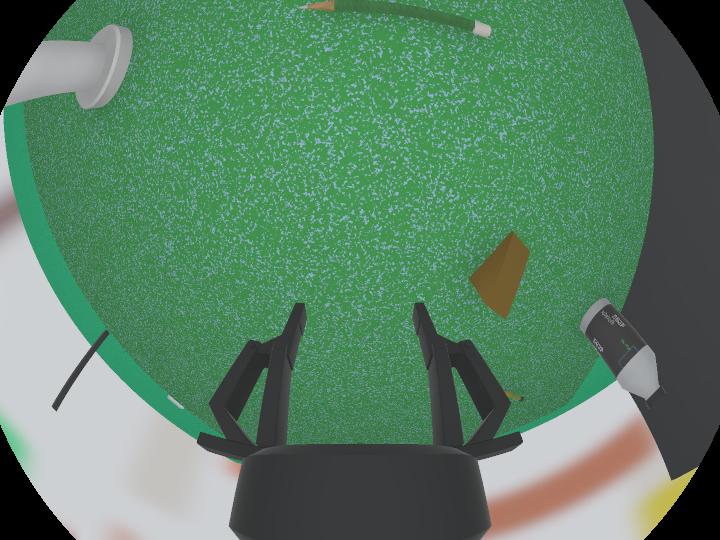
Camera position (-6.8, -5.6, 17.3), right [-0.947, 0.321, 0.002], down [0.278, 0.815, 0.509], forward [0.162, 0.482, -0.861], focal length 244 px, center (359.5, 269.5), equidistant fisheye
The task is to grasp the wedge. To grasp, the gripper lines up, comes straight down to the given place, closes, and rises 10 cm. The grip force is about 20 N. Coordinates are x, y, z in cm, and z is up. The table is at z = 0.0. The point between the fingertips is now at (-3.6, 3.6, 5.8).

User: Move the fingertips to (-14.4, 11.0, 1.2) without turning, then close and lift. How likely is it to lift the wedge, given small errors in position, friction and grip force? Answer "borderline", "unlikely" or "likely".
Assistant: unlikely
